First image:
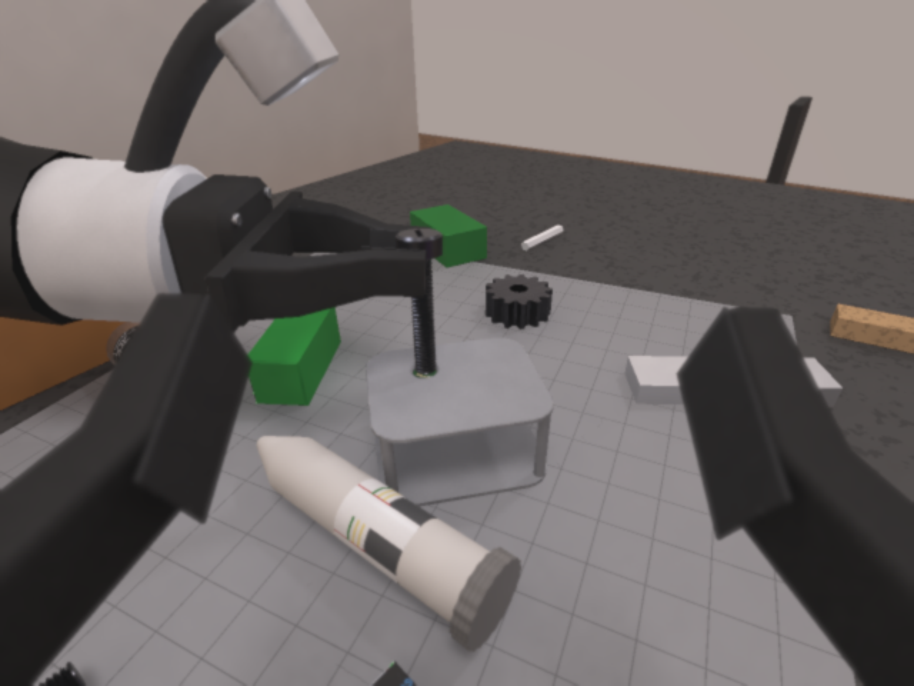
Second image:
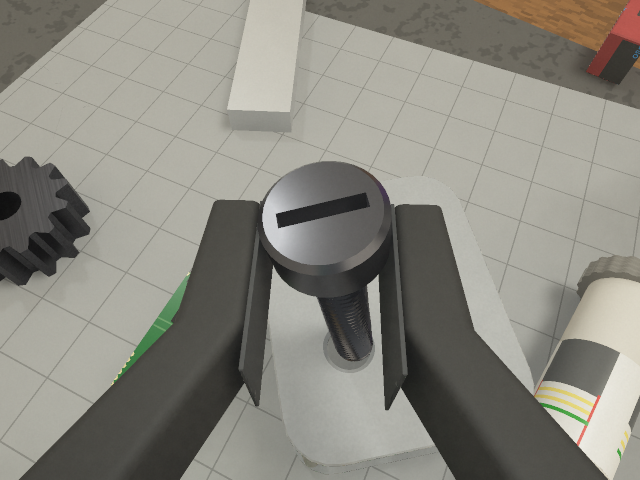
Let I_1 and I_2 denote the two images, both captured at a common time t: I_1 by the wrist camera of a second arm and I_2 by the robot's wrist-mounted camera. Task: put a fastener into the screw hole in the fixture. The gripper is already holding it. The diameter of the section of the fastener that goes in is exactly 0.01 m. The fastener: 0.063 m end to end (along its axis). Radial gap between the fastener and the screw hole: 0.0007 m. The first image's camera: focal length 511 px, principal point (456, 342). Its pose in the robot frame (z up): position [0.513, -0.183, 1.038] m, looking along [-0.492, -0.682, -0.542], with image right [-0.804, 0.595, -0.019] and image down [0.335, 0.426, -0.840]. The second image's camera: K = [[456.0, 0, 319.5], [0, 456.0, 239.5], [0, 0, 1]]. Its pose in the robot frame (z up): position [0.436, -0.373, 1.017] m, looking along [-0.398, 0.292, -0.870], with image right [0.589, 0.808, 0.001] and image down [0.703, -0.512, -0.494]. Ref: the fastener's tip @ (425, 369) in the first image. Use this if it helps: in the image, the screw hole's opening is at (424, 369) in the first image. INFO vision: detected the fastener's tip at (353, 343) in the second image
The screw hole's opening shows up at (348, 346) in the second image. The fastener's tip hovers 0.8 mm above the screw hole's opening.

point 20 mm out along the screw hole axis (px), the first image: (422, 332)
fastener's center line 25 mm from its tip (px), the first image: (423, 319)
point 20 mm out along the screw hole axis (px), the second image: (354, 320)
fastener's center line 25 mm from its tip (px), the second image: (345, 308)
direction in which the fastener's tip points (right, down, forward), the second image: [0.13, 0.49, 0.86]
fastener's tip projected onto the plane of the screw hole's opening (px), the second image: (353, 344)
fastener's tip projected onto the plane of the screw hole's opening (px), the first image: (426, 371)
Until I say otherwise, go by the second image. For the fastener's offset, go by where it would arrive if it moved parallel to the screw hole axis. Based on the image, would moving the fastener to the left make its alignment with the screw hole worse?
No
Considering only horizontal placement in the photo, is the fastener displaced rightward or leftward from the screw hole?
It's displaced rightward.
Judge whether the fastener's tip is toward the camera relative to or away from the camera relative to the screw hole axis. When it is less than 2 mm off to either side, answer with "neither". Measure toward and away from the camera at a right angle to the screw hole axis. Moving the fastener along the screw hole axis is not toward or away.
neither
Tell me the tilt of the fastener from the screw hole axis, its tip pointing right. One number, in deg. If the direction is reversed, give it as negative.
8
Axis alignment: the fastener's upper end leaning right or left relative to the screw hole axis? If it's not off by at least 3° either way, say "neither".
left
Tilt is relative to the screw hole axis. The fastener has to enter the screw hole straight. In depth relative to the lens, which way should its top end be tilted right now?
Away from the lens
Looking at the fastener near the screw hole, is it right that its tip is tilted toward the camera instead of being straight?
No
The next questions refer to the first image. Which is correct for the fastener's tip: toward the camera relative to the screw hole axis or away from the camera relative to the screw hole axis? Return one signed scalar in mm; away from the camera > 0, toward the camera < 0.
-1.3
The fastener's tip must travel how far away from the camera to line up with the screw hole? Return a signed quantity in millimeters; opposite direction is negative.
1.3
